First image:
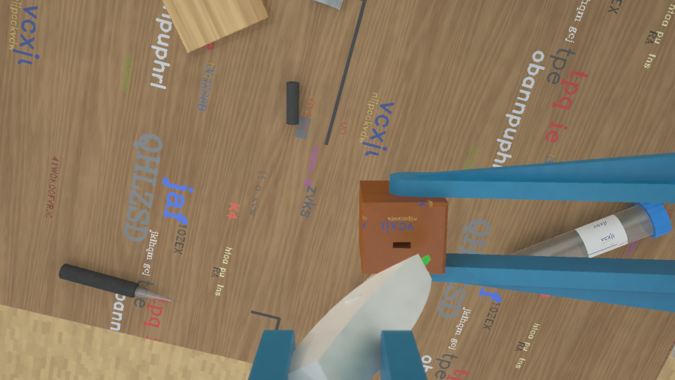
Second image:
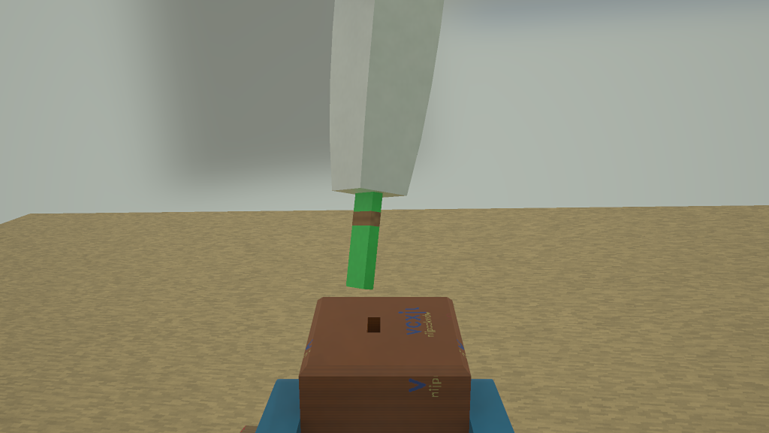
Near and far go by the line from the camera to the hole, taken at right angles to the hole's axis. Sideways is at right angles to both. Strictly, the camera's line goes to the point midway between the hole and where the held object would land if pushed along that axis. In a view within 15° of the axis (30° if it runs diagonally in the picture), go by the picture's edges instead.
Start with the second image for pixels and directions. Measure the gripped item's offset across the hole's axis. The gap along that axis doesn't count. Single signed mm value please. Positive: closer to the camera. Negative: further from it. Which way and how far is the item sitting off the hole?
4.6

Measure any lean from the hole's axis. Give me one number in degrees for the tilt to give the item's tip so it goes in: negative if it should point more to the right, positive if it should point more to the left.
-6°

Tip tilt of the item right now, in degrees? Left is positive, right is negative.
+6°

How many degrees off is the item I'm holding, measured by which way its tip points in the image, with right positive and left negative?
-6°

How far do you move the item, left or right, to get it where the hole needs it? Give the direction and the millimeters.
1.9 mm right

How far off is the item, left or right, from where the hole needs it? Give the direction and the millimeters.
1.9 mm left

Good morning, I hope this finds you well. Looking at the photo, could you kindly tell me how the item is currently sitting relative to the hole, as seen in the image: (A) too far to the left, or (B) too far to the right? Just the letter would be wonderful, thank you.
A

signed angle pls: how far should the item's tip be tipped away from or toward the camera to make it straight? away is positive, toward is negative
+20°

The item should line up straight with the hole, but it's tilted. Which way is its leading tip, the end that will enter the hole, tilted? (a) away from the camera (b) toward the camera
b
